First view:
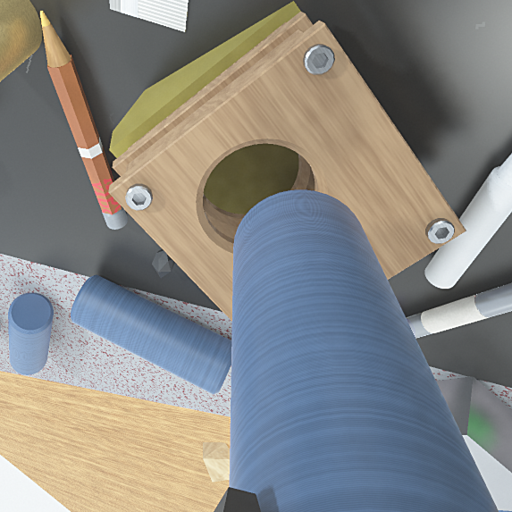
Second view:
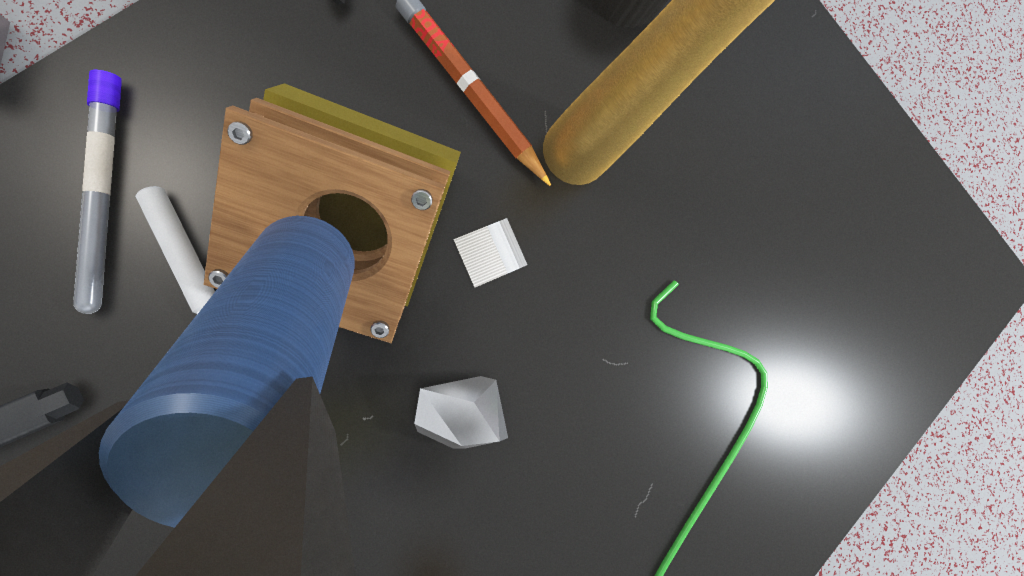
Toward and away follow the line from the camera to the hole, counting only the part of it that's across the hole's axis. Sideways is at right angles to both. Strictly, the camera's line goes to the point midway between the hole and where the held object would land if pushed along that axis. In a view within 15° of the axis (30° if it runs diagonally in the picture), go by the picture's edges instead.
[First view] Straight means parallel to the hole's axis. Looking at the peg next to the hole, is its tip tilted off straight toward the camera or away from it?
Its tip is tilted off away from the camera.
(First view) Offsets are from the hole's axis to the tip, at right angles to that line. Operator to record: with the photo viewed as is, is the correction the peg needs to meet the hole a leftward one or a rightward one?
Leftward
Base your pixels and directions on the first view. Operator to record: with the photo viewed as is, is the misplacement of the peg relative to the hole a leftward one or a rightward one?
Rightward
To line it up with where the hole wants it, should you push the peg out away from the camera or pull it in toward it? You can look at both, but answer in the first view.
Pull in
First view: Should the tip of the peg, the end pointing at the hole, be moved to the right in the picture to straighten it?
No
